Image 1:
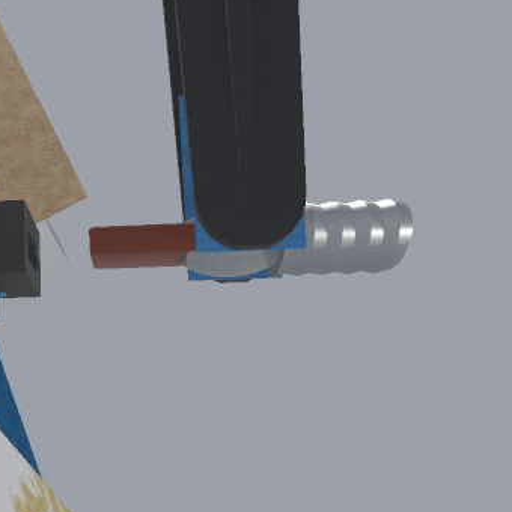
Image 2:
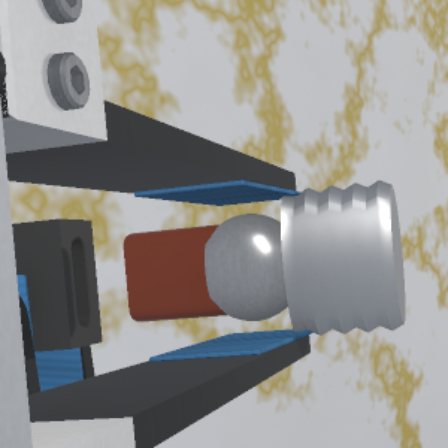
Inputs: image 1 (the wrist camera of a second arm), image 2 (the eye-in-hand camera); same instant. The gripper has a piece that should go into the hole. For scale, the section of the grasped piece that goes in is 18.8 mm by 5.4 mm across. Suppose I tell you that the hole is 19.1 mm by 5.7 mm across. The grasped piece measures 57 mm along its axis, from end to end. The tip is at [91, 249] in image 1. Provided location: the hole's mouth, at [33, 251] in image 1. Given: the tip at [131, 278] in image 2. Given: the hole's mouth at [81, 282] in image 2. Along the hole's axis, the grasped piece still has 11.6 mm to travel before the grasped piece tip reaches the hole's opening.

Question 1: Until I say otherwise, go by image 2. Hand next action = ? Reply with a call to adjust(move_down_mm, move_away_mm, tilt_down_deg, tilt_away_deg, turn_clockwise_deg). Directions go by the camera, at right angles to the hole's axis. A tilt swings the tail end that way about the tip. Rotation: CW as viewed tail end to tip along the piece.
adjust(0.0, 0.0, 0, 0, 0)
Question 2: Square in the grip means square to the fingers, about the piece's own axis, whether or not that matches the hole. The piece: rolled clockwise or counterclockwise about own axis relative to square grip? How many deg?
0°
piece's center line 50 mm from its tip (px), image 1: [354, 238]
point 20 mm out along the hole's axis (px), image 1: [134, 247]
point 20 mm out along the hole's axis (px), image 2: [168, 274]
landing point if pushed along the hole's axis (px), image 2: [81, 282]
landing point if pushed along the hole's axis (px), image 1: [33, 251]
